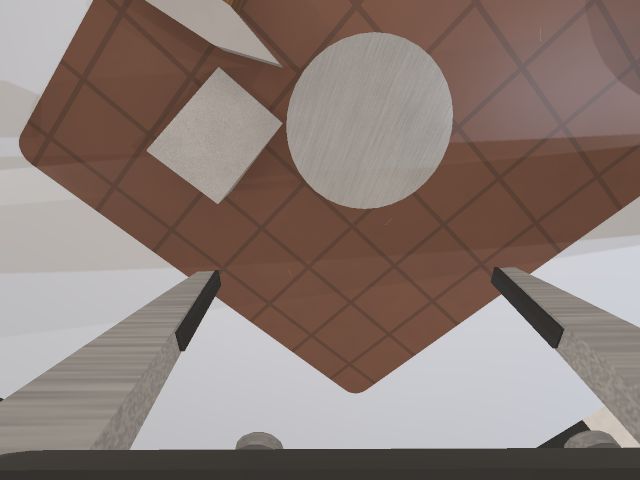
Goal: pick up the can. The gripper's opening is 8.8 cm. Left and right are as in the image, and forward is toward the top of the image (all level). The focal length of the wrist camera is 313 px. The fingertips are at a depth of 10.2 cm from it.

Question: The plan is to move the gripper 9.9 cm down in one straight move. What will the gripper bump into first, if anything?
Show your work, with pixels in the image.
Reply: Path of the gripper's tip: (355, 276) to (339, 194)
Height above the table: 17.0 cm to 7.1 cm
Nothing is in the way.
Answer: Nothing
